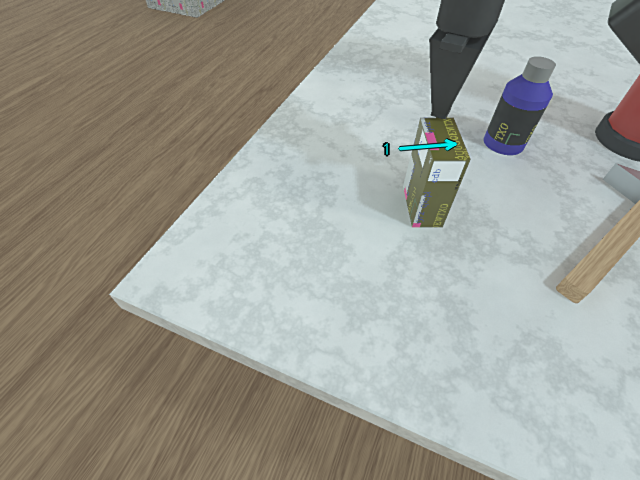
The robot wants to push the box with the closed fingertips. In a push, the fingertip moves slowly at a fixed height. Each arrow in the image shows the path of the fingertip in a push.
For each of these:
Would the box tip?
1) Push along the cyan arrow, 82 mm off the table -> Yes
